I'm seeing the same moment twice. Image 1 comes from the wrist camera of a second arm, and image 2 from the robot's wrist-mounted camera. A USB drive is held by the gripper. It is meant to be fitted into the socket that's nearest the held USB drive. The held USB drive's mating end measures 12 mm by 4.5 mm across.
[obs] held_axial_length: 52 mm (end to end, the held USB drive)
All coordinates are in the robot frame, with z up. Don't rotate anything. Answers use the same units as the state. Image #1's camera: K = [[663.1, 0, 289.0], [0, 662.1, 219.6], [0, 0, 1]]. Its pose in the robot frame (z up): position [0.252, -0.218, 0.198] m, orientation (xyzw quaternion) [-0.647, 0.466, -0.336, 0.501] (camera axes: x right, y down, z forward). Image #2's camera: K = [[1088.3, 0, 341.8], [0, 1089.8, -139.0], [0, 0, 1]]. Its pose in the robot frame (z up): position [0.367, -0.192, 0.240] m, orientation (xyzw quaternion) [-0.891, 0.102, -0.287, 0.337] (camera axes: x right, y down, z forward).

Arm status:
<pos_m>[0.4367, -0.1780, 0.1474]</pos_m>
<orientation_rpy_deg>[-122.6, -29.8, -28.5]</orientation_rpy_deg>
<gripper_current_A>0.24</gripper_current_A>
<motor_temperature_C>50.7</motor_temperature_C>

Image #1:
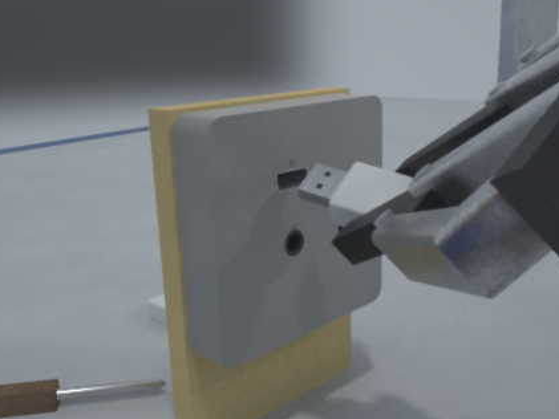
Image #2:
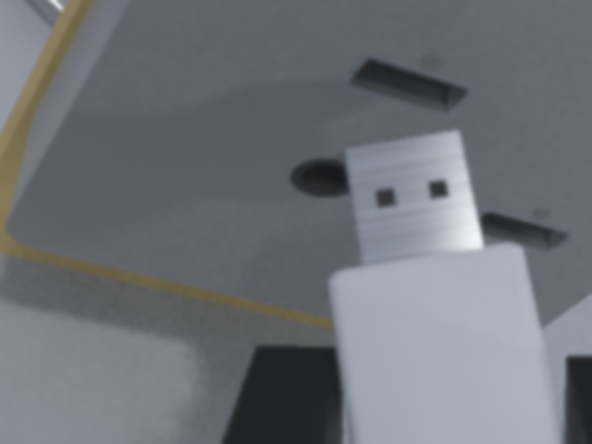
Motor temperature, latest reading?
50.7 C
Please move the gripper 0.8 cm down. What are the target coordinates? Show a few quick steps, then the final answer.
Now at [0.4367, -0.1780, 0.1474]
Move by [0.0000, 0.0000, -0.0080]
x: 0.4367 + 0.0000 = 0.4367
y: -0.1780 + 0.0000 = -0.1780
z: 0.1474 - 0.0080 = 0.1394
So: [0.4367, -0.1780, 0.1394]
